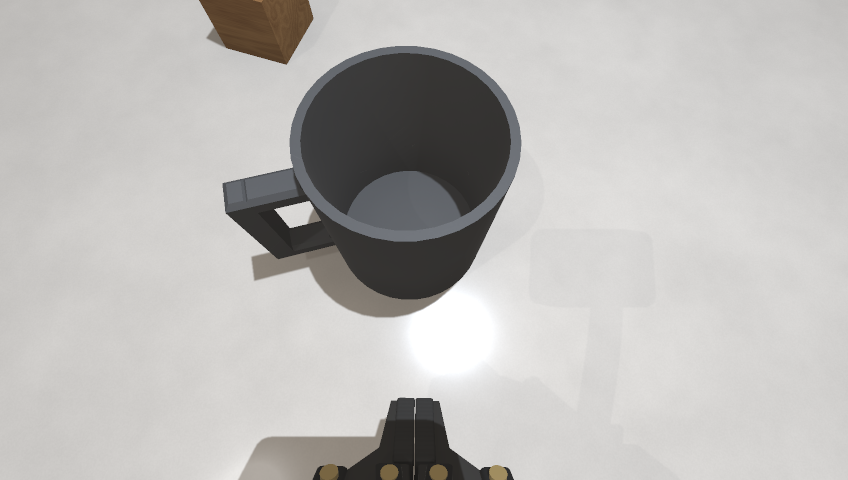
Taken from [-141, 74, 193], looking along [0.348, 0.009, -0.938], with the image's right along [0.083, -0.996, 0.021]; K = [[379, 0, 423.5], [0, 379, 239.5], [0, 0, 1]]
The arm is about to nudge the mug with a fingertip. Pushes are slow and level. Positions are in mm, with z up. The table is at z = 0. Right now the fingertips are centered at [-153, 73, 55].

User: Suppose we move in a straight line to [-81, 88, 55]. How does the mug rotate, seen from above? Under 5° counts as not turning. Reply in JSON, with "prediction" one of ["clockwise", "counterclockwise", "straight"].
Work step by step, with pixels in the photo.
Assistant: The push goes from [414, 418] to [394, 215].
In the photo, it goes mostly up.
The center of mass is at [395, 203]. Projected to the push's height, it's at [393, 184].
The push's line passes through the center of mass.
Pushing up, through the center of mass, slides it with almost no turn.
Answer: {"prediction": "straight"}
